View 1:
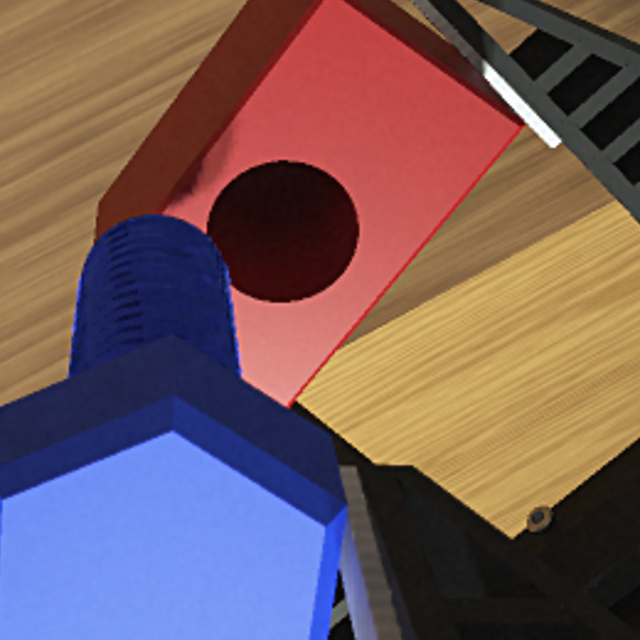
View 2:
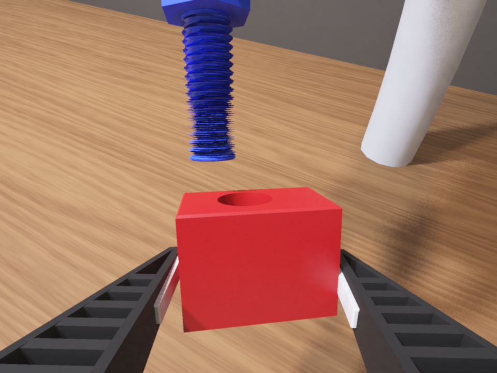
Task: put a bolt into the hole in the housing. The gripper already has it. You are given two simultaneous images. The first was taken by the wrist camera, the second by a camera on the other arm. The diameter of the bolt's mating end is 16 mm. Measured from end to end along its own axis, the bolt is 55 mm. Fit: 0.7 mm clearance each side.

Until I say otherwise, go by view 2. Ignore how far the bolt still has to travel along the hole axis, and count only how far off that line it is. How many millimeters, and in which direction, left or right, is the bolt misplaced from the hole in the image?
10 mm, left

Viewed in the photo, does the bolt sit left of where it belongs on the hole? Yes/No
Yes

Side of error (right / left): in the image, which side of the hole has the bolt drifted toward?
Left

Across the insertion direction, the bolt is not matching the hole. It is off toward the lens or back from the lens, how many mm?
Back from the lens, 11 mm.

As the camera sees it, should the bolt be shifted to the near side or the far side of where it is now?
the near side
